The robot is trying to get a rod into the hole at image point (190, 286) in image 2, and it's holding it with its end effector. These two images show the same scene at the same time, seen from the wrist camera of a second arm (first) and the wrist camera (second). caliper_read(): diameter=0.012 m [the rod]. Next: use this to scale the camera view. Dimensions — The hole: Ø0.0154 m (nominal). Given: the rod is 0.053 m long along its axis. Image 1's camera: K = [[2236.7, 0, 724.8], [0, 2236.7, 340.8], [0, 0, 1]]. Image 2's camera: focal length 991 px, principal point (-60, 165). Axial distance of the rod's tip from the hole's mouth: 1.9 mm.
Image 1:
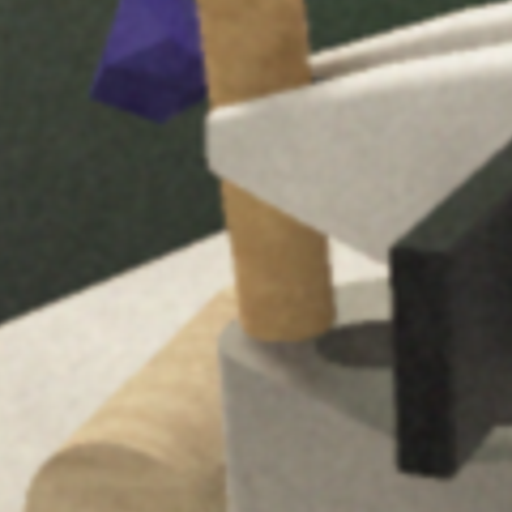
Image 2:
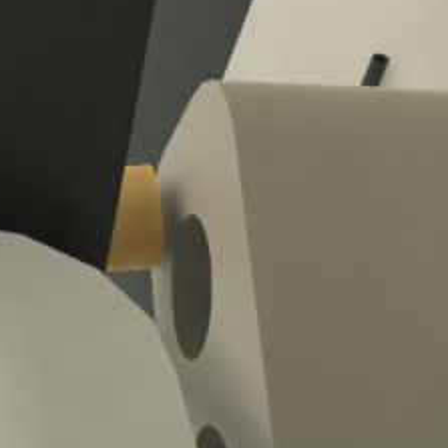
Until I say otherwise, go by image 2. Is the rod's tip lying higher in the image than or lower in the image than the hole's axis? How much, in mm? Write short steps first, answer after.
Leading end at (153, 216), hole at (190, 286)
Gap along the axis ≈ 1.9 mm
Pushed straight in, it lands at (169, 217)
Its miss has a component of 68.9 px toward the top of the picture
Scale that way ≈ 9.03 px/mm
Offset = 68.9 / 9.03 = 7.6 mm
Final answer: Higher, 7.6 mm

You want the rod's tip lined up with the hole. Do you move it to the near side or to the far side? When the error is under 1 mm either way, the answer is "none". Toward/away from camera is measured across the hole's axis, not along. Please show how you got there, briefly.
Image 2: leading end at (153, 216), hole at (190, 286)
Image 1: leading end at (288, 317), hole at (377, 343)
Let g be the gap along the axis, d the offset away from image 2's camera, and s the offset downward in image 2
s ≈ -7.6 mm
In image 2 it looks 4.2 mm out along the axis: 0.96 g + 0.27 d + 0.01 s = 4.2
In image 1 it looks -10.9 mm across the axis (right is positive): -0.96 d + 0.26 s = -10.9
Solving: g = 1.8 mm, d = 9.3 mm
Final answer: Near side

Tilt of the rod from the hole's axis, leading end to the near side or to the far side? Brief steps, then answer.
If it were straight, the rod would be seen about 76° from end-on
It's seen about 81° from end-on
Its tail end leans 81 - 76 = 5° to the far side, so its leading end points to the near side
Final answer: Near side
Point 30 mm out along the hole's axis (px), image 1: (368, 112)
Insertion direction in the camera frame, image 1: [-0.03, 0.92, 0.40]
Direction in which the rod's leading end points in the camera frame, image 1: [0.00, 0.86, 0.51]
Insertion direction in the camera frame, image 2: [1.00, 0.04, 0.02]
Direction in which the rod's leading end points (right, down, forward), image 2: [1.00, -0.07, -0.05]
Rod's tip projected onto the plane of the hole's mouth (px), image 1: (289, 331)
